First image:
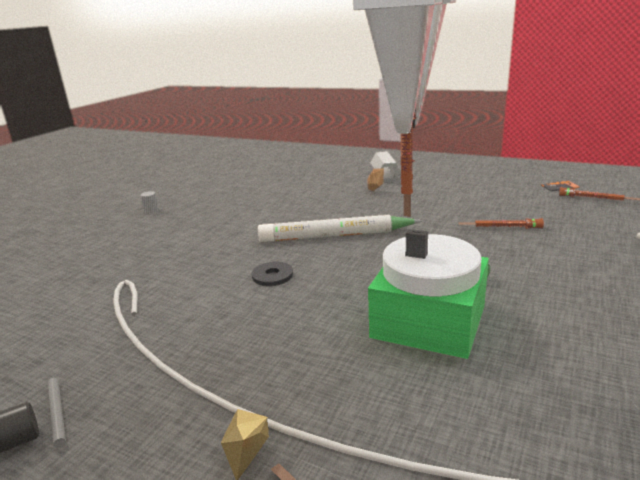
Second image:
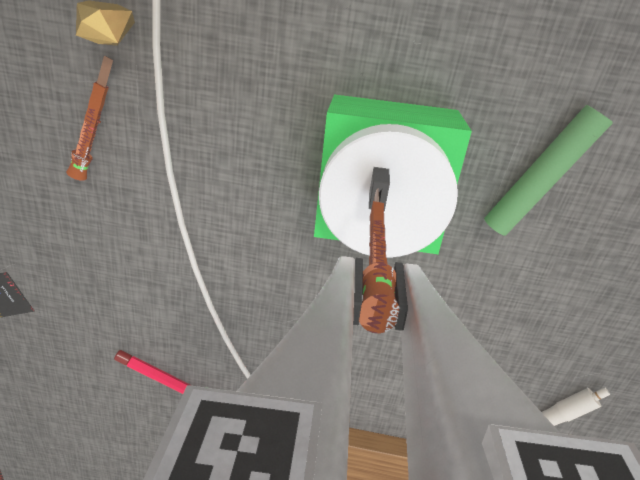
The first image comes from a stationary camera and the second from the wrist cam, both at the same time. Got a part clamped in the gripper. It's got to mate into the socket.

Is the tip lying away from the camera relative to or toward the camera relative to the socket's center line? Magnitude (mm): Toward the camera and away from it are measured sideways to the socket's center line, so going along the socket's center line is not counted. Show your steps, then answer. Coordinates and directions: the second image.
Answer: The second image: tip at [376, 193], socket at [379, 196]
The first image: tip at [407, 216], socket at [416, 232]
Let g be the gap along the axis, d the offset away from the second image's camera, and s the offset to the right in the second image
s ≈ -1.1 mm
In the second image it looks -1.1 mm out along the axis: 0.41 g + 0.91 d + 0.01 s = -1.1
In the first image it looks 9.0 mm out along the axis: 0.91 g - 0.04 d + 0.41 s = 9.0
Solving: g = 10.1 mm, d = -5.8 mm
Answer: toward, 5.8 mm
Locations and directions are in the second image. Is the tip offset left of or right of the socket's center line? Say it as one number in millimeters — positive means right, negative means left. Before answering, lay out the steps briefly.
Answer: Tip at [376, 193], socket at [379, 196]
Gap along the axis ≈ 10.1 mm
Pushed straight in, it lands at [376, 182]
Its miss has a component of 2.8 px left
Scale that way ≈ 2.64 px/mm
Offset = 2.8 / 2.64 = 1.1 mm
Answer: -1.1
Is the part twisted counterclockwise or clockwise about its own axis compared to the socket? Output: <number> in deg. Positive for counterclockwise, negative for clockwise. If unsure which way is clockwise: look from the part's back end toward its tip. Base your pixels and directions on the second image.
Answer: -4
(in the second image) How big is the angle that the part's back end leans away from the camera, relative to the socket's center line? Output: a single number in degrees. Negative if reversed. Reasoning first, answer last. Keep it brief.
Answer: Tip at [376, 193]
50 mm back along its center line: [377, 266]
If it were straight, that would be at [375, 269]
The difference has a component of 3.0 px toward the camera
At about 3.2 px/mm, that's 3.0 / 3.2 = 0.9 mm
Its back end leans asin(0.9 / 50) = 1° that way, so its tip points away from the camera
Answer: -1
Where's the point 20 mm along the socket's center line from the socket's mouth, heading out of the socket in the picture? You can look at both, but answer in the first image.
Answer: [417, 200]
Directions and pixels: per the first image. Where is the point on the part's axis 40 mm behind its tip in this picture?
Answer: [406, 149]
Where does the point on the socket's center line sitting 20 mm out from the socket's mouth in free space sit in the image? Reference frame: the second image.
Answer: [379, 220]
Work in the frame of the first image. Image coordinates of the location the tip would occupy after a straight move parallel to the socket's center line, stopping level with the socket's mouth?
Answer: [406, 232]
